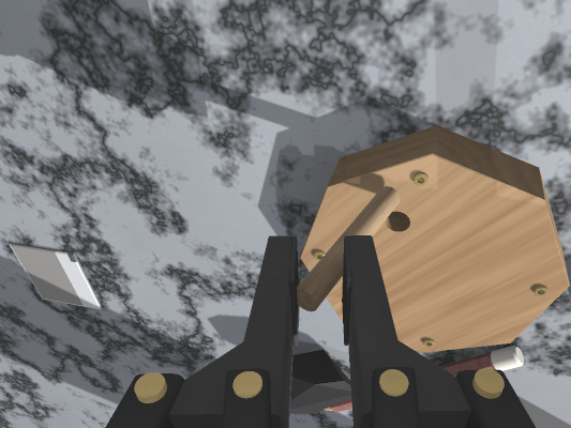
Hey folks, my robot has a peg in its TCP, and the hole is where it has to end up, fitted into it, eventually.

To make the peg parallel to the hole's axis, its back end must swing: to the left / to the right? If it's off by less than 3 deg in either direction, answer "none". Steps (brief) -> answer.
Tip at (389, 196)
30 mm back along its center line: (338, 258)
If it were straight, that would be at (371, 265)
The difference has a component of 33.8 px to the left
At about 4.09 px/mm, that's 33.8 / 4.09 = 8.3 mm
Its back end leans asin(8.3 / 30) = 16° that way, so its tip points to the right
=> Right

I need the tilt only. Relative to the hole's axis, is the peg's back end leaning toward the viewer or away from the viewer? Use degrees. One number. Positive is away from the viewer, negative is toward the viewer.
3

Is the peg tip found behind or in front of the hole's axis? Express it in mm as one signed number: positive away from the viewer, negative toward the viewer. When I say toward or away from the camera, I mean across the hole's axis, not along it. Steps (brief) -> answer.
Tip at (389, 196), hole at (397, 221)
Gap along the axis ≈ 3.4 mm
Pushed straight in, it lands at (391, 189)
Its miss has a component of 29.7 px toward the viewer
Scale that way ≈ 2.67 px/mm
Offset = 29.7 / 2.67 = 11.1 mm
=> -11.1
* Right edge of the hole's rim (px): (410, 224)
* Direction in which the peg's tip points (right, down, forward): [0.50, -0.56, 0.66]
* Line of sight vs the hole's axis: 38 deg
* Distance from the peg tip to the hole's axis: 11.9 mm
